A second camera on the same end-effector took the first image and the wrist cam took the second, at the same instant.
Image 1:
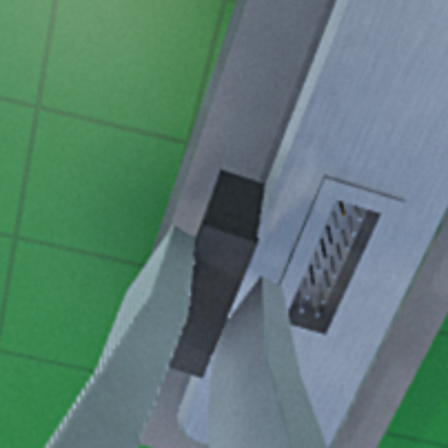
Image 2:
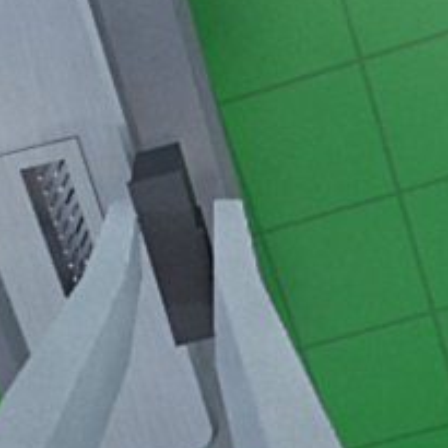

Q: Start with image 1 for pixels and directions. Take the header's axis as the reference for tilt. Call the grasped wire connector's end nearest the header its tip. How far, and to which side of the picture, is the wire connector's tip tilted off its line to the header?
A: 5.9° to the right
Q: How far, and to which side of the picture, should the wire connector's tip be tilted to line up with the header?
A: 5.9° to the left
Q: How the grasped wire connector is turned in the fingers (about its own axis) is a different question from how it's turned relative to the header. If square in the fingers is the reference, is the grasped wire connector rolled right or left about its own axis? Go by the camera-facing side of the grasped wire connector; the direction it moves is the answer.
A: Left
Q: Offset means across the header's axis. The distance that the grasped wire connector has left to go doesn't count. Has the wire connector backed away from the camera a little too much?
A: No
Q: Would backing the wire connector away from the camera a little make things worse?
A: No
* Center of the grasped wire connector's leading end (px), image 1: (219,238)
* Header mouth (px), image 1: (330,269)
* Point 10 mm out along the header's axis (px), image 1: (335,293)
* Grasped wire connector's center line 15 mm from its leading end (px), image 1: (210,276)
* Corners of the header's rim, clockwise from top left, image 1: (335,199), (381,213), (325,335), (282,322)
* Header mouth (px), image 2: (64,230)
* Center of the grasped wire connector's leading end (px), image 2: (177,216)
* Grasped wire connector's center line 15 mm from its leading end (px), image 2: (177,241)
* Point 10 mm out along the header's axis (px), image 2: (56,250)
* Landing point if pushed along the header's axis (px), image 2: (178,210)
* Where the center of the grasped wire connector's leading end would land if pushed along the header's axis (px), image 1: (219,231)
